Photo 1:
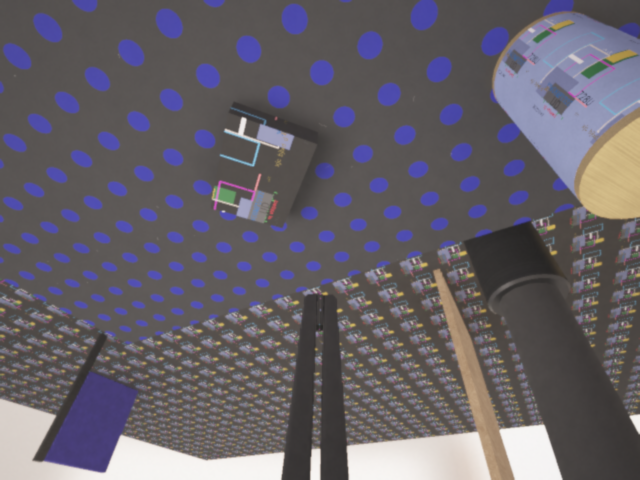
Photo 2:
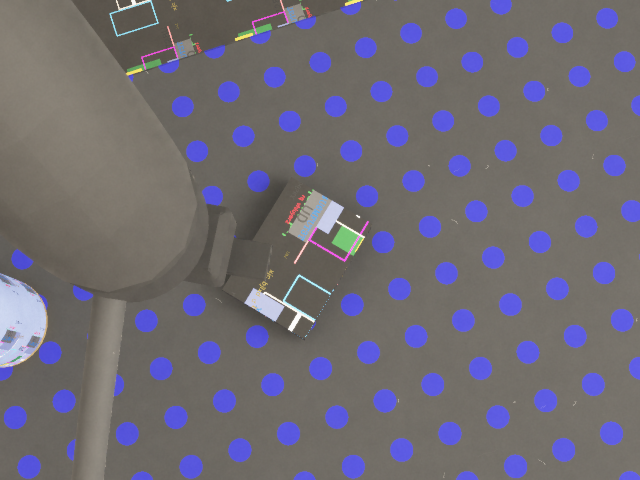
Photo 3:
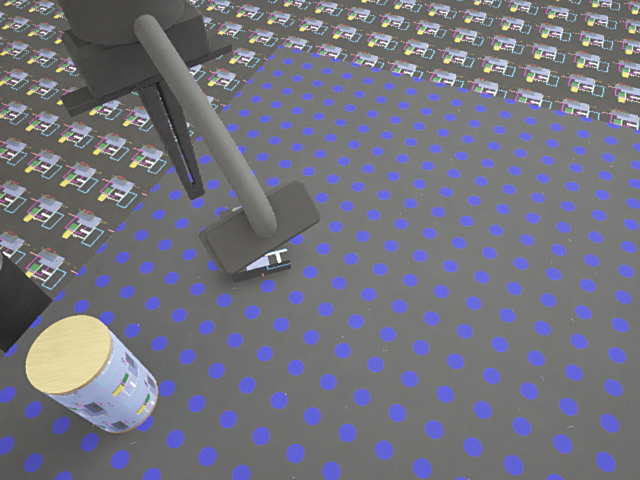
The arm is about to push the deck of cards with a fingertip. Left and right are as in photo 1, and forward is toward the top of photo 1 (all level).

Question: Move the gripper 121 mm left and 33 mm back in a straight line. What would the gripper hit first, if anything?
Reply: Nothing
